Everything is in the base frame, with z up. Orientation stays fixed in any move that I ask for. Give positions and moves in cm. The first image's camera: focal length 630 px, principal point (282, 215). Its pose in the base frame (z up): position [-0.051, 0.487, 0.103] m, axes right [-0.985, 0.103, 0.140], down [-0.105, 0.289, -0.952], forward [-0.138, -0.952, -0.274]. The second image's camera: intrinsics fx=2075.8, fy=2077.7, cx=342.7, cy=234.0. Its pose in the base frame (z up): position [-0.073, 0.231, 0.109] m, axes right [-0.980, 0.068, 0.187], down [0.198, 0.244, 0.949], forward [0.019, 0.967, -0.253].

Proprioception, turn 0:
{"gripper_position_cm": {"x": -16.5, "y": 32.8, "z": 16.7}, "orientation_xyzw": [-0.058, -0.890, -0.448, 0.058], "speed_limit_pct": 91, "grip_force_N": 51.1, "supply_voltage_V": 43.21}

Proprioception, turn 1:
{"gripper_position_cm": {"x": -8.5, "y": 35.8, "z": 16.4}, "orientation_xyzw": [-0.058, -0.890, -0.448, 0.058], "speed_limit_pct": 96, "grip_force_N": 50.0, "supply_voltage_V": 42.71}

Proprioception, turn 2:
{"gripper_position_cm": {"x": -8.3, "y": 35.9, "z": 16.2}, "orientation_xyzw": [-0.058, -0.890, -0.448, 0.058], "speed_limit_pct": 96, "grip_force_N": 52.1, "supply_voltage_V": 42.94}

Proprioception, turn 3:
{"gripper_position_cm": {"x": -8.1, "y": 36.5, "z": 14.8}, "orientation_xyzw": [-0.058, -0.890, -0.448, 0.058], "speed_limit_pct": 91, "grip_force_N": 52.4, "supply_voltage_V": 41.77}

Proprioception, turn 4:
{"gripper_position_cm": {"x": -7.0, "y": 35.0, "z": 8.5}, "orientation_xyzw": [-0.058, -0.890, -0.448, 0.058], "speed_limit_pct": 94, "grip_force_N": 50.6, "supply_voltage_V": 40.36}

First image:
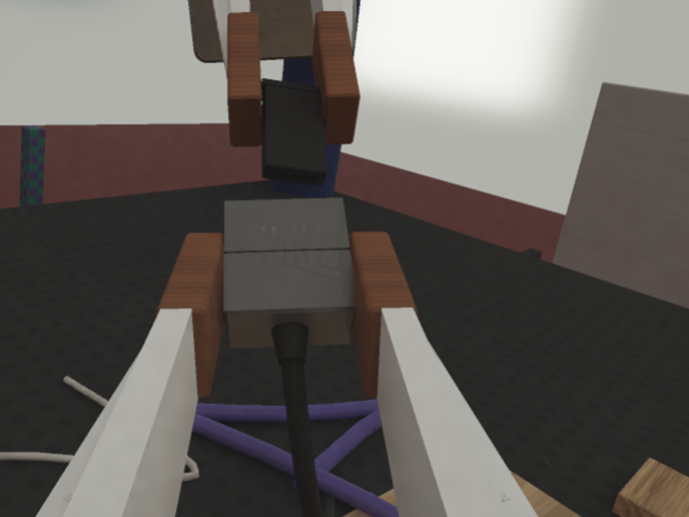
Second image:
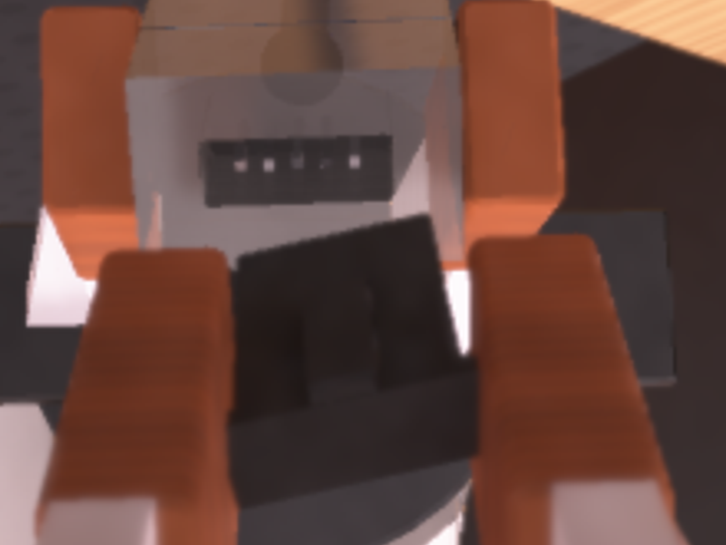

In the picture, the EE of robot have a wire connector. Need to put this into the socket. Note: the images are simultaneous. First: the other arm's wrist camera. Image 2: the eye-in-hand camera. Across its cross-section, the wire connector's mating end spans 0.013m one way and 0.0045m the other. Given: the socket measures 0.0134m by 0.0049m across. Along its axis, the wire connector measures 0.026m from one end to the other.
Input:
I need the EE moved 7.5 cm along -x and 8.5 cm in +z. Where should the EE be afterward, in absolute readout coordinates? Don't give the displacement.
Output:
{"x": -14.5, "y": 35.0, "z": 17.0}
